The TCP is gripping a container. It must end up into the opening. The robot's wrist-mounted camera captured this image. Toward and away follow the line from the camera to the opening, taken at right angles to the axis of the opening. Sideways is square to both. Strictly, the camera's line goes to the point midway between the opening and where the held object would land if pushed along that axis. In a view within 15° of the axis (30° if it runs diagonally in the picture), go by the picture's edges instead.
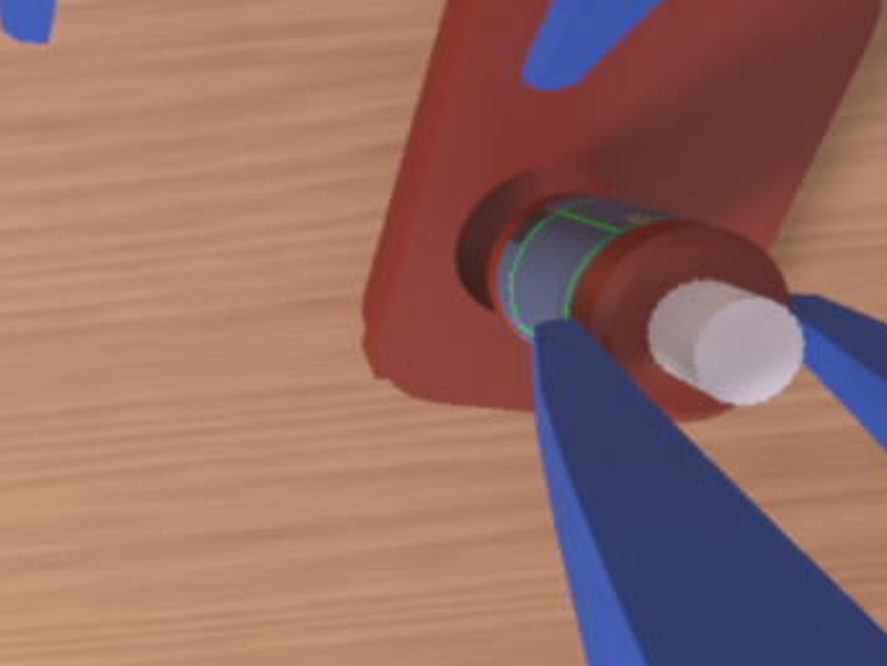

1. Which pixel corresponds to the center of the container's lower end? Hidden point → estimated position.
(562, 269)

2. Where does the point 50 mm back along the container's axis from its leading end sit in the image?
(715, 337)

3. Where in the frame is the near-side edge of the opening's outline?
(494, 187)

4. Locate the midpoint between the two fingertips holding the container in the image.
(667, 317)

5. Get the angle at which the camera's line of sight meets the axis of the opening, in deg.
35.3°

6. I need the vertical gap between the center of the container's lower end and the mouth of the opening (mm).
10 mm

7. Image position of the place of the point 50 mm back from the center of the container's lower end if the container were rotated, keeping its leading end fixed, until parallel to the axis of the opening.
(696, 434)

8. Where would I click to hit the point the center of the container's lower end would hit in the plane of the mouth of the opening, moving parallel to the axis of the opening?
(542, 244)

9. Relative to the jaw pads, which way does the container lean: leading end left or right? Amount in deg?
0.0°

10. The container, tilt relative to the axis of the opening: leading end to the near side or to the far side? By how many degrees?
Far side, 13.4°
